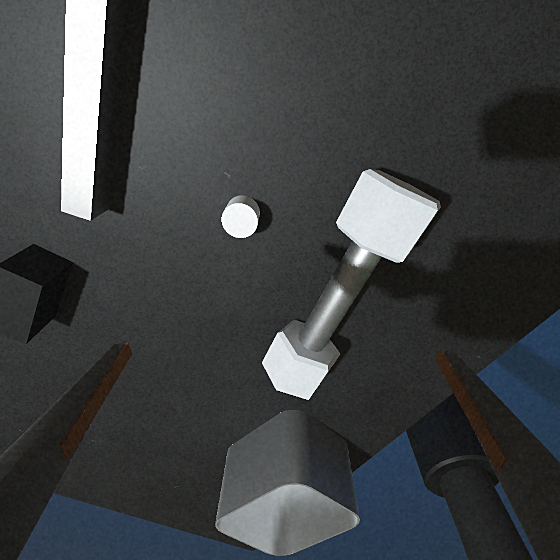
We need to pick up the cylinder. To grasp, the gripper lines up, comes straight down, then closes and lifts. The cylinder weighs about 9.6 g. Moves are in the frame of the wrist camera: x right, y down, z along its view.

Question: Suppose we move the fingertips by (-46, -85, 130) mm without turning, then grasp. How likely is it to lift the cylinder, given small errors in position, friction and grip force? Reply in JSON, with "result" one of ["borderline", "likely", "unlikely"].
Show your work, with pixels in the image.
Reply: Open fingertips: (149, 194) and (287, 196)
Their height above the table: 6 mm
Way in: clear.
The fingers overlap it by 14 mm from their tips.
They only catch its edge, so the first finger pushes it aside.
Answer: {"result": "unlikely"}

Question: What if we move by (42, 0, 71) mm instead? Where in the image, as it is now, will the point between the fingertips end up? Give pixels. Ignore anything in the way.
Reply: (357, 322)

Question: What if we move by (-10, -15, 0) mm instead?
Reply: (251, 307)

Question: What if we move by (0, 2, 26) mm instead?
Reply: (282, 341)

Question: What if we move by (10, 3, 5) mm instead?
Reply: (313, 356)

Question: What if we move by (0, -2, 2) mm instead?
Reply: (283, 345)

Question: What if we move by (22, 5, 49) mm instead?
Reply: (327, 339)

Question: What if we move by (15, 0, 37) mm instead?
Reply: (315, 333)
